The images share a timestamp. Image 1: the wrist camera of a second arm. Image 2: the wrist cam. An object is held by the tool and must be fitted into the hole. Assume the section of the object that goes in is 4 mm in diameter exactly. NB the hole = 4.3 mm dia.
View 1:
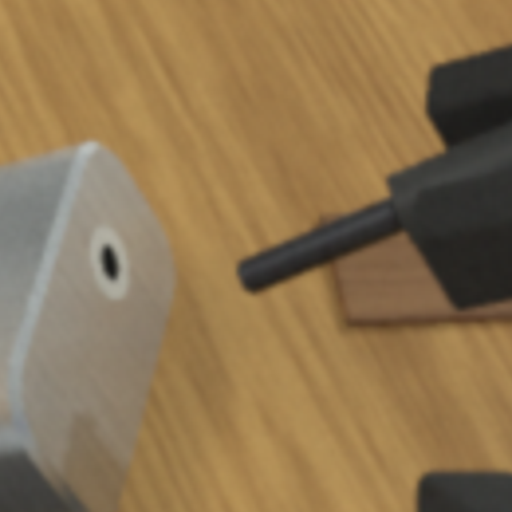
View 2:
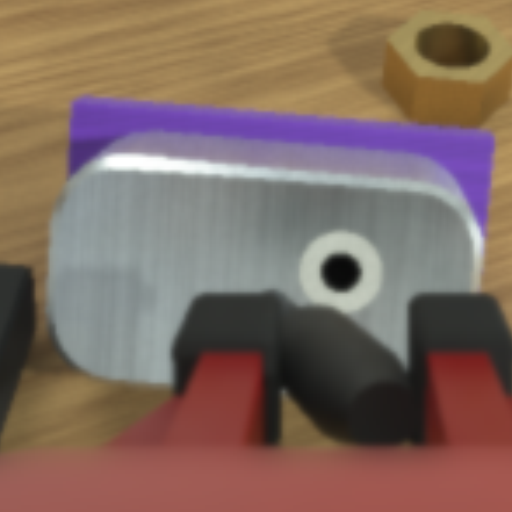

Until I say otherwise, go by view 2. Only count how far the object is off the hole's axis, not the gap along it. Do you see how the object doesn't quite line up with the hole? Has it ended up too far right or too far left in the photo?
It's ended up too far left.
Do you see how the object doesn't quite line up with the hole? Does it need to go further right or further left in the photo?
It needs to go further right.
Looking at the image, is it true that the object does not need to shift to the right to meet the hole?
No
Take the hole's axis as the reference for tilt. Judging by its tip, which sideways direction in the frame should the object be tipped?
Right
